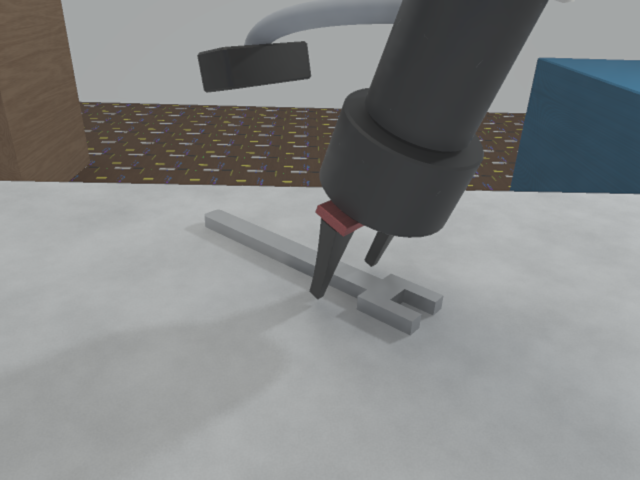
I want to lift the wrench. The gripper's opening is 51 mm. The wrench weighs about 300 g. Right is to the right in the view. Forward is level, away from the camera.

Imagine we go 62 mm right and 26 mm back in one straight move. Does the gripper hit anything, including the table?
Yes.
